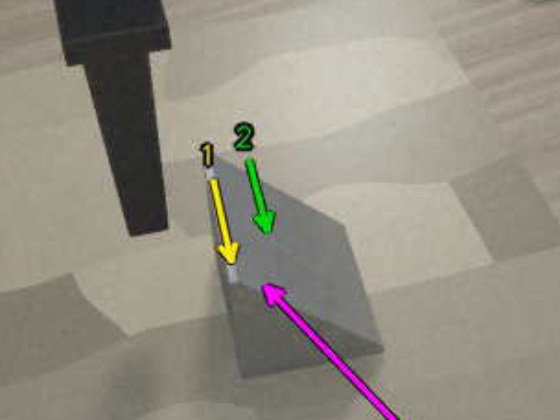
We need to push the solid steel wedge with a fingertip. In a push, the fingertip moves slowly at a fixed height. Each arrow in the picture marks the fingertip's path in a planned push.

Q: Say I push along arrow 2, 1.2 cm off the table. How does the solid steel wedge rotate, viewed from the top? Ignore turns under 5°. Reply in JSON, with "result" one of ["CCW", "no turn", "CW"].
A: {"result": "no turn"}
